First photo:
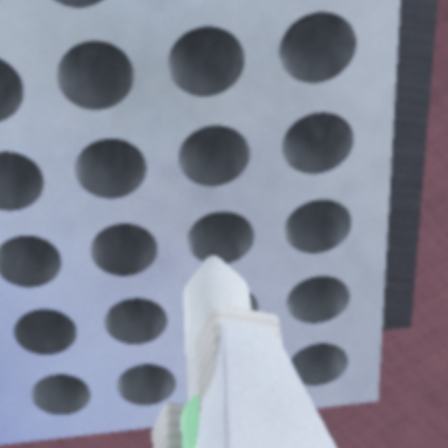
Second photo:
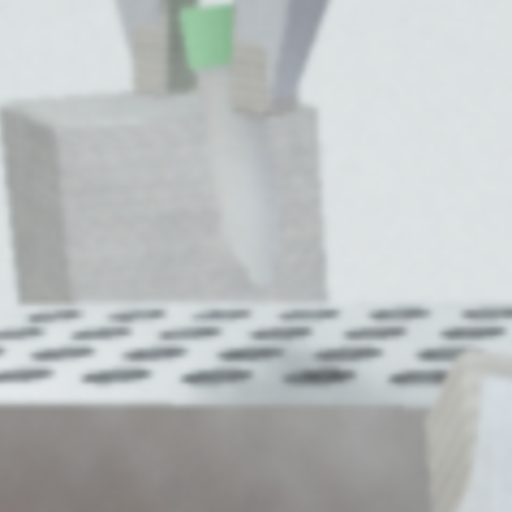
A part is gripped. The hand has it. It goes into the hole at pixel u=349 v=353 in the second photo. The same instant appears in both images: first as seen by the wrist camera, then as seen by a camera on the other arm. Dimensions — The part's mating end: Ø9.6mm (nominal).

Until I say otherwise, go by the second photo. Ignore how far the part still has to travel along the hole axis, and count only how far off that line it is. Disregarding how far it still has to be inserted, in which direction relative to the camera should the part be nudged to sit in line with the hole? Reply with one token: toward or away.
toward
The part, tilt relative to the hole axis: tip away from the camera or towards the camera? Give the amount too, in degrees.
1° away
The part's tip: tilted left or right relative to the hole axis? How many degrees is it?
5° right
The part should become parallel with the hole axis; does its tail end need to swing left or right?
Right
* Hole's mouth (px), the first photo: (136, 321)
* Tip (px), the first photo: (213, 262)
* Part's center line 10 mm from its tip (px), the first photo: (216, 300)
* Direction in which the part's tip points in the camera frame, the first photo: [-0.01, -0.59, 0.81]
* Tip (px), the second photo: (262, 284)
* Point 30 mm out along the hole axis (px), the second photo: (337, 155)
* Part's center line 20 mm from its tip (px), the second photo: (242, 160)
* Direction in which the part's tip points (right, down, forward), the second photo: [0.15, 0.95, 0.27]
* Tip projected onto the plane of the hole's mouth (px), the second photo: (266, 335)
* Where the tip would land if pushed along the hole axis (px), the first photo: (207, 230)
